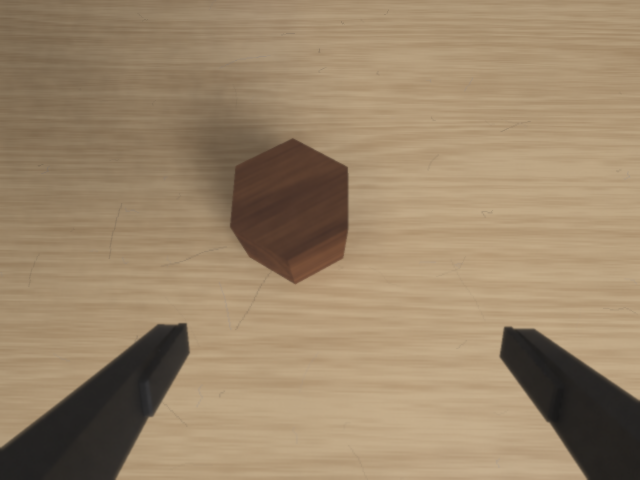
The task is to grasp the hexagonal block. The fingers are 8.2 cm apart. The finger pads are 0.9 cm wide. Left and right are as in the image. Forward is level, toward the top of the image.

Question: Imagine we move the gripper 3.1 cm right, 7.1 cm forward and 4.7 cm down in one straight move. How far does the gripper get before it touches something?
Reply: About 4.0 cm

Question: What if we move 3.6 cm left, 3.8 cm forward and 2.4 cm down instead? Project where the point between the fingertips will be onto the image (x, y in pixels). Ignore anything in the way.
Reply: (235, 232)

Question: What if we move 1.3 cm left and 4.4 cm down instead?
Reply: (302, 348)
